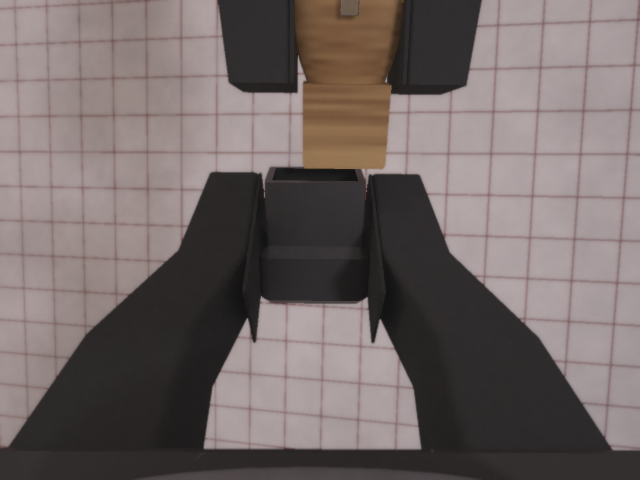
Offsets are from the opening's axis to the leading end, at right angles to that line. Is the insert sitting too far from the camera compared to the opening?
Yes
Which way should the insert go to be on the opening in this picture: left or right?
left
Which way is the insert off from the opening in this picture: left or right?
right
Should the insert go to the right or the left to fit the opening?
It should go to the left.
